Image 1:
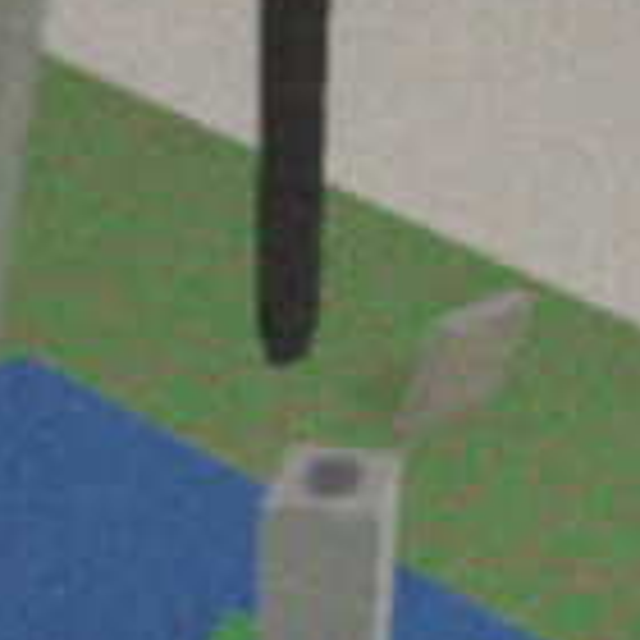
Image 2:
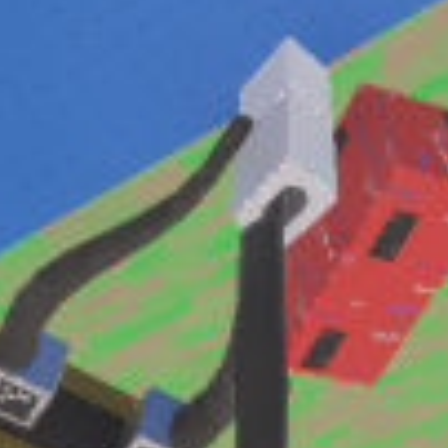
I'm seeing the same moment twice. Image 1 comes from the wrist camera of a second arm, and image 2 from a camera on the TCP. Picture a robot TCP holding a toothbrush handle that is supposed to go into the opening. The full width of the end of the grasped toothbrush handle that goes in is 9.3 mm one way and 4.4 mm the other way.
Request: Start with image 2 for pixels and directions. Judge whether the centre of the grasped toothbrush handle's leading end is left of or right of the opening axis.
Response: left
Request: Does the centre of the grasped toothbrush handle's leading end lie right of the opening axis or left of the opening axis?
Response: left
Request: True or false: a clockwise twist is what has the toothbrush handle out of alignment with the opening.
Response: True
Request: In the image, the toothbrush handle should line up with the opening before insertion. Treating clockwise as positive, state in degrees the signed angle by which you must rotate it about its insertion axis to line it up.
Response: -21°
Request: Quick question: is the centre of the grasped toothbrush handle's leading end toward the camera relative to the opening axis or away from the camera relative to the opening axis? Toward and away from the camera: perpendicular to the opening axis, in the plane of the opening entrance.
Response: toward
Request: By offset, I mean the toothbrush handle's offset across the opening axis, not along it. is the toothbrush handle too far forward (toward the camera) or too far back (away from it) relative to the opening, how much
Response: too far forward, 3.4 mm
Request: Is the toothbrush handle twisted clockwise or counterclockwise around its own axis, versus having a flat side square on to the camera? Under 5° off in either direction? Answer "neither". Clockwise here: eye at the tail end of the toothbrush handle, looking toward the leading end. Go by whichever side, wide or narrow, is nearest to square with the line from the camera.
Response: counterclockwise
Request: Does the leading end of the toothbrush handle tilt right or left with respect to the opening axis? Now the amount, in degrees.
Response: 1° left
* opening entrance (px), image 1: [333, 476]
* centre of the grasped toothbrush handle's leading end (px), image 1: [287, 360]
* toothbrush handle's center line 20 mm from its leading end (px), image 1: [291, 168]
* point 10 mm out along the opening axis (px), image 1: [336, 392]
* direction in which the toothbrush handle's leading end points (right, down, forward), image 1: [-0.03, 0.89, 0.46]
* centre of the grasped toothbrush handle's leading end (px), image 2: [261, 223]
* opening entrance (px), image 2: [283, 208]
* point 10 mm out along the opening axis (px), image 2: [283, 231]
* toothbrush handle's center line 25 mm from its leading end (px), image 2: [261, 288]
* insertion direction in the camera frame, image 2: [0.00, -0.60, 0.80]
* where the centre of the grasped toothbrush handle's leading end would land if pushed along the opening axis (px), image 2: [262, 192]
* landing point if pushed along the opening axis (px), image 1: [285, 472]
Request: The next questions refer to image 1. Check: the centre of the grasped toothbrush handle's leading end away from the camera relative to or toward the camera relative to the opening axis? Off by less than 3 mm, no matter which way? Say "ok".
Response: ok
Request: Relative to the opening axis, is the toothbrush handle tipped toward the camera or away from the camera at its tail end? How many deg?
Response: 1° away
